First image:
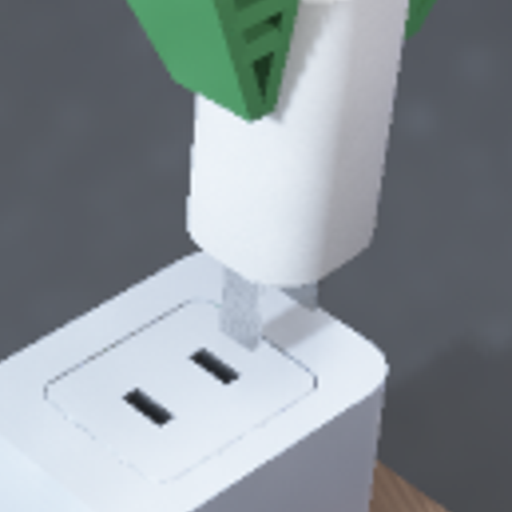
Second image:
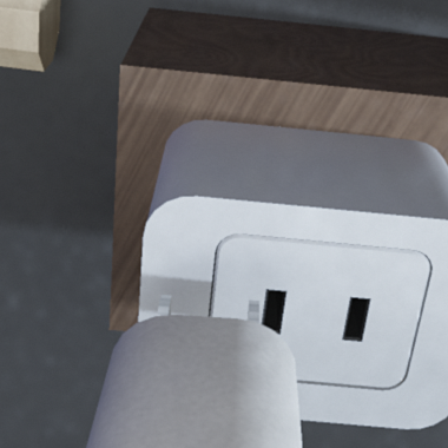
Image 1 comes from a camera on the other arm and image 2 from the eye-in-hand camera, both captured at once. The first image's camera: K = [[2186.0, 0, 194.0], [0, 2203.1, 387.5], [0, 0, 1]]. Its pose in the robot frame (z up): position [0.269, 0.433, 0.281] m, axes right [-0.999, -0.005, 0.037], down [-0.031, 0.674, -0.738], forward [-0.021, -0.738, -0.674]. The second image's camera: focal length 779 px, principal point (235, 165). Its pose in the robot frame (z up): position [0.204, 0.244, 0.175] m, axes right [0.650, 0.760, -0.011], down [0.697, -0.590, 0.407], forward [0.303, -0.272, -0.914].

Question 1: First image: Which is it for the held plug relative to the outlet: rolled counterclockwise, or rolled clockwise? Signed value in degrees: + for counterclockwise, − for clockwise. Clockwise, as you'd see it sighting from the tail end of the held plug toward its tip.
2
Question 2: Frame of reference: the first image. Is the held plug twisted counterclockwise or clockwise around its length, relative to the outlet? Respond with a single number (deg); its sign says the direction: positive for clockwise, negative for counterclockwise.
-2
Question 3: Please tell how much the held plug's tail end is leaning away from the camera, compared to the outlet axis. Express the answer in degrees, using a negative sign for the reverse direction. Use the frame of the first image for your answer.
-1
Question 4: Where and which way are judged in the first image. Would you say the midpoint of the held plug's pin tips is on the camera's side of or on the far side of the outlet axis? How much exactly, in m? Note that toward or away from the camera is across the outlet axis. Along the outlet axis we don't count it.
far side, 0.011 m
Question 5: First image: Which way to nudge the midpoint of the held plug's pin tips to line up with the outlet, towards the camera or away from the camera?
towards
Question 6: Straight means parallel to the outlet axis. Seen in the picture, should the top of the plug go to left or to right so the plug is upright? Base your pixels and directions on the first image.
left
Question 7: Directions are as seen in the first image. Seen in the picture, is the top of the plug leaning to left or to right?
right
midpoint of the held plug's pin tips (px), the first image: (269, 321)
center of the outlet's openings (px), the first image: (181, 386)
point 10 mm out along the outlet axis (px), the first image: (184, 331)
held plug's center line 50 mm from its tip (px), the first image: (304, 21)
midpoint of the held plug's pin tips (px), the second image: (209, 314)
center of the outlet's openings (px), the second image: (314, 315)
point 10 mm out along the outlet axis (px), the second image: (320, 357)
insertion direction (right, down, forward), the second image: [0.01, -0.41, 0.91]
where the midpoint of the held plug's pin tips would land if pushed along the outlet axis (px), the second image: (210, 301)
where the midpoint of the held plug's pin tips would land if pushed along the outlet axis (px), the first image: (268, 339)
